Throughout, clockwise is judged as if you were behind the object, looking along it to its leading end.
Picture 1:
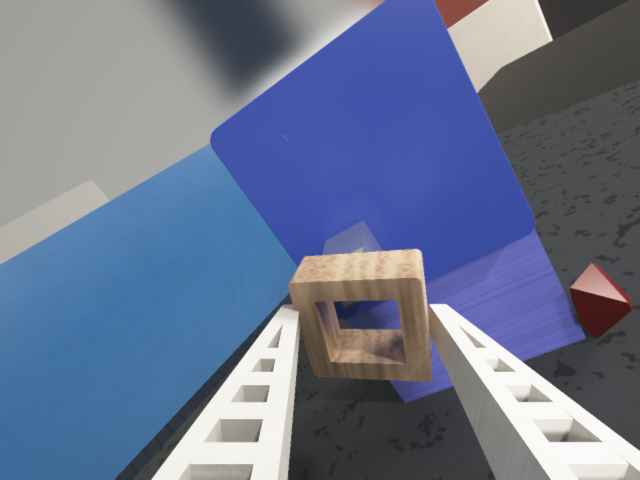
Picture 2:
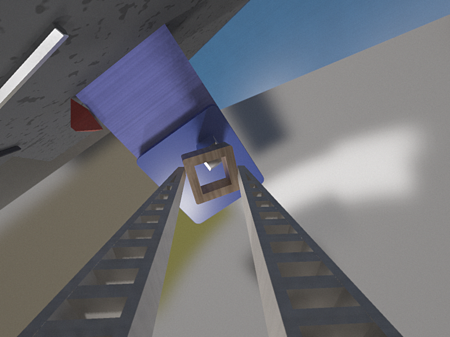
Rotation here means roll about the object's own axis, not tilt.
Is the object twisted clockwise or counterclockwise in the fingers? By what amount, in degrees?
13 deg counterclockwise
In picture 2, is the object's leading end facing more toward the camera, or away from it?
away
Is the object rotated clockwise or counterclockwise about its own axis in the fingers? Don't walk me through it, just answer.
counterclockwise
